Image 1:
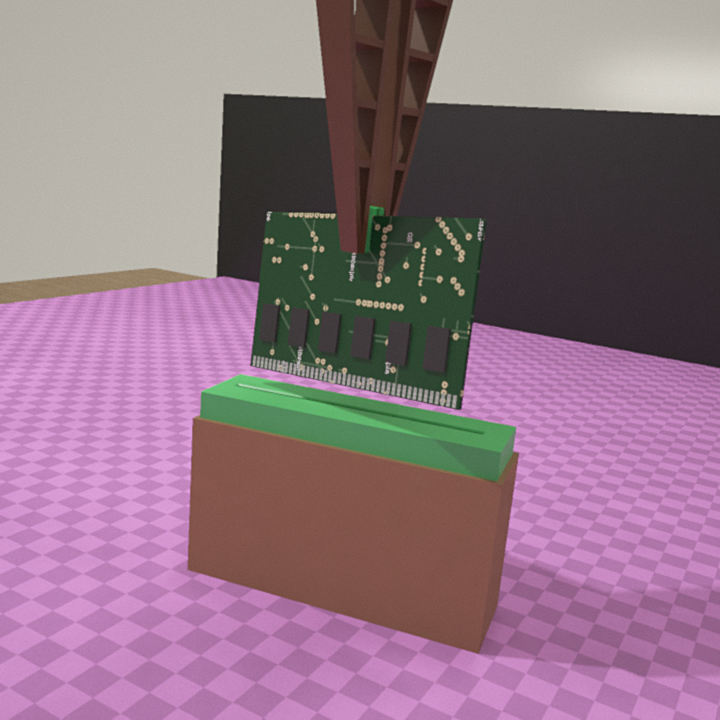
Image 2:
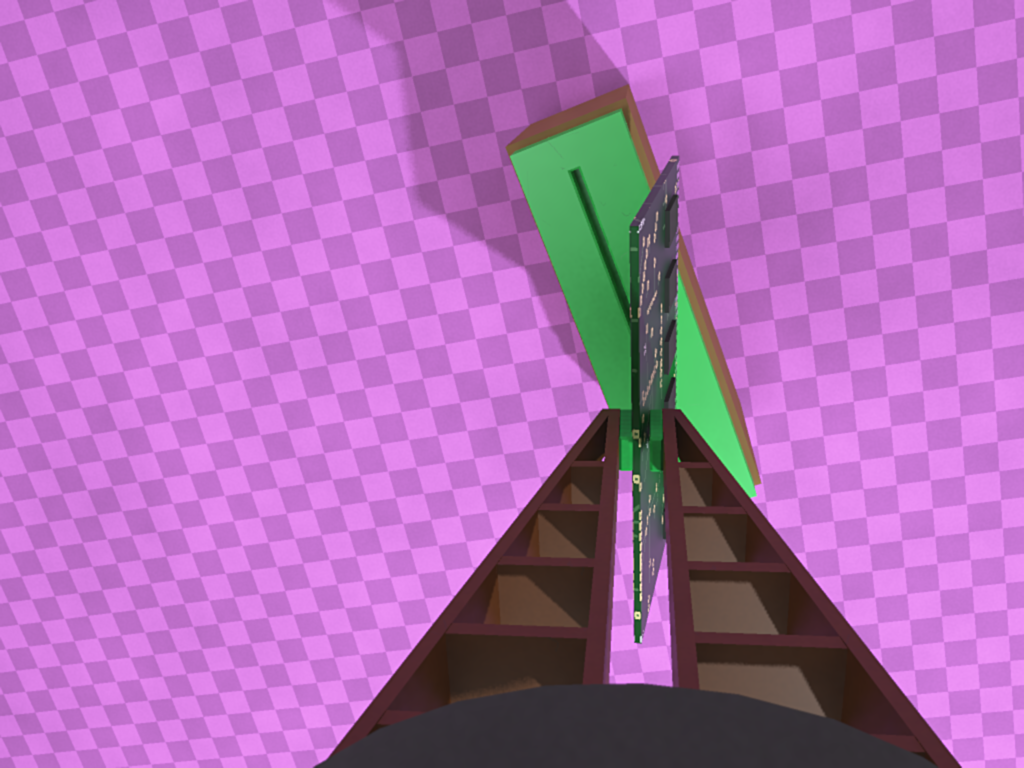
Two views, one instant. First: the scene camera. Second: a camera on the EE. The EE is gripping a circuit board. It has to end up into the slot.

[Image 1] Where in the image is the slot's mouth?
[353, 407]
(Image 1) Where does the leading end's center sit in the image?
[344, 385]
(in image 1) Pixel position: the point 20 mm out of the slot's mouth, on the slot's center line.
[358, 349]
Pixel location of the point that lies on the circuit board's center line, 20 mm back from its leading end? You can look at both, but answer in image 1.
[351, 324]
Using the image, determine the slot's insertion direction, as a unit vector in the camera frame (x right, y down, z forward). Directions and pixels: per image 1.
[-0.08, 0.97, 0.24]
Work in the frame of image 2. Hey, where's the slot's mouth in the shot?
[638, 339]
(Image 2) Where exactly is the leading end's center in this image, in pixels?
[673, 343]
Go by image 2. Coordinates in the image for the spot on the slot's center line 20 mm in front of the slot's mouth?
[638, 367]
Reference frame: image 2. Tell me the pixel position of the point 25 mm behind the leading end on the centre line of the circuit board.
[658, 388]
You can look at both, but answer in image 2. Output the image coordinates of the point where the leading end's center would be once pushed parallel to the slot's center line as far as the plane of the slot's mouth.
[672, 330]
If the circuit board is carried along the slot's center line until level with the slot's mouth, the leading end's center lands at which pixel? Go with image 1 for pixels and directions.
[342, 414]
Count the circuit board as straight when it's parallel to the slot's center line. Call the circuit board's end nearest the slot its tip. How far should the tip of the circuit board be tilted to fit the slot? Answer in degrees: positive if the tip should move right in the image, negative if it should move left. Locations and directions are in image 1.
+2.0°
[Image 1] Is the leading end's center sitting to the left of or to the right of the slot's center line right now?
Left
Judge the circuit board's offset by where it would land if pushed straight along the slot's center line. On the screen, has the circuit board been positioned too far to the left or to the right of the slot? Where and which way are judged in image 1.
It has been positioned too far to the left.
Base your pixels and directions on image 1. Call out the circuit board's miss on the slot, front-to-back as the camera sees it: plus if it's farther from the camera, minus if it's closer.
-7.8 mm
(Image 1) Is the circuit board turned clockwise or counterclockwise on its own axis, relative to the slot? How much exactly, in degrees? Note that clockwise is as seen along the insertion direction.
Clockwise, 19.6°
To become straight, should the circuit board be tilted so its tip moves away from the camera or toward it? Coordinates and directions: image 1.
It should be tilted so its tip moves away from the camera.
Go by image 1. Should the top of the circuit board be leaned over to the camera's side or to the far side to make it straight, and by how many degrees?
To the camera's side, 10.0 degrees.
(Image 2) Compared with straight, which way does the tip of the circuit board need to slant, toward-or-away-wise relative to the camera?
Away from the camera
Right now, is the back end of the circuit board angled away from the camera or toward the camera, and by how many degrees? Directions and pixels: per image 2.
Away from the camera, 4.4 degrees
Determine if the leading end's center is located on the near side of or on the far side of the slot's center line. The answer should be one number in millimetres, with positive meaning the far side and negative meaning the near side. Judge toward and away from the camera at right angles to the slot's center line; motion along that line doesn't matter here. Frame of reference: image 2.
-1.9
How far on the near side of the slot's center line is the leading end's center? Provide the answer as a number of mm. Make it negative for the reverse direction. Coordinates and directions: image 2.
+1.9
